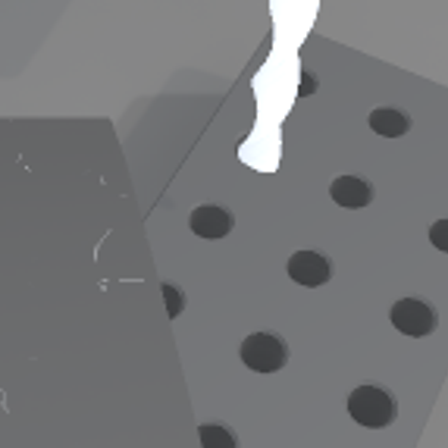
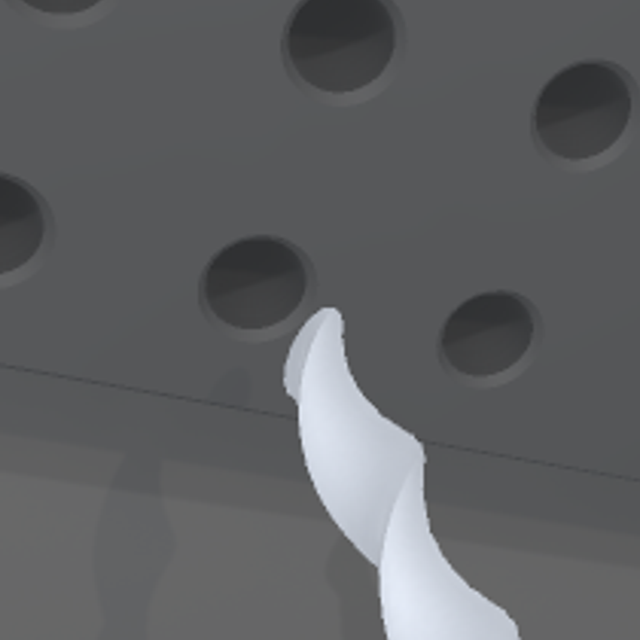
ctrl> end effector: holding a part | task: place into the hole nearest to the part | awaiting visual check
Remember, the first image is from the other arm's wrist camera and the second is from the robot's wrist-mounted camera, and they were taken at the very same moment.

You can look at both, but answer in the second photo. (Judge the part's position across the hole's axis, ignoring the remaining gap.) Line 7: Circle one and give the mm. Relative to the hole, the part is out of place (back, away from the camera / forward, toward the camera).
Forward, toward the camera, 8.1 mm
